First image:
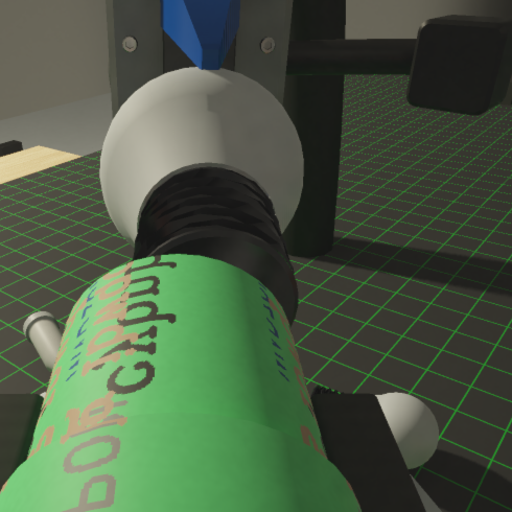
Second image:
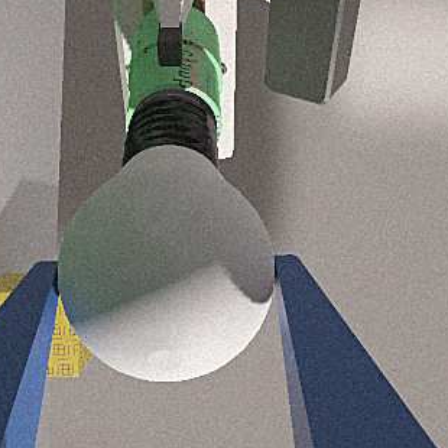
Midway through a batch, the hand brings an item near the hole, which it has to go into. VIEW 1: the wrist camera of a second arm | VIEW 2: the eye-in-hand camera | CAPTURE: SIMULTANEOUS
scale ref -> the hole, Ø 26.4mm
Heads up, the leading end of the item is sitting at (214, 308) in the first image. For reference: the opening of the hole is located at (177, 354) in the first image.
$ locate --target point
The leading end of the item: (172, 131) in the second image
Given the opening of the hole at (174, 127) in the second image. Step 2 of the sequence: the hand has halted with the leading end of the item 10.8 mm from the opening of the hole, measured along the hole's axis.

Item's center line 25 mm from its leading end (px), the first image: (206, 232)
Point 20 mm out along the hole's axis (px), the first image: (178, 275)
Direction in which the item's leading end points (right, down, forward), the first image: [0.01, 0.53, -0.85]
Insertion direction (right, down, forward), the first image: [0.01, 0.53, -0.85]
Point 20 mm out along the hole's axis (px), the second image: (173, 165)
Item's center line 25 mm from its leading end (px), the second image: (170, 185)
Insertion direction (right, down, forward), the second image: [-0.02, -0.67, 0.74]
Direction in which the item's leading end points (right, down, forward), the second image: [-0.02, -0.67, 0.74]
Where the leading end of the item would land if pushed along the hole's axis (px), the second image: (172, 112)
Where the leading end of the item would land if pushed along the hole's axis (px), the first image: (218, 355)
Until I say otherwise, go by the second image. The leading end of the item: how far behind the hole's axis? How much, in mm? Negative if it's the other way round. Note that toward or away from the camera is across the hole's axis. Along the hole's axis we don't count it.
-5
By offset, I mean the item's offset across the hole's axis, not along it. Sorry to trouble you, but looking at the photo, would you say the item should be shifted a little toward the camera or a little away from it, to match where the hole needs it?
away
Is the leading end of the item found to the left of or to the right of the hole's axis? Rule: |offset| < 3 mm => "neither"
neither
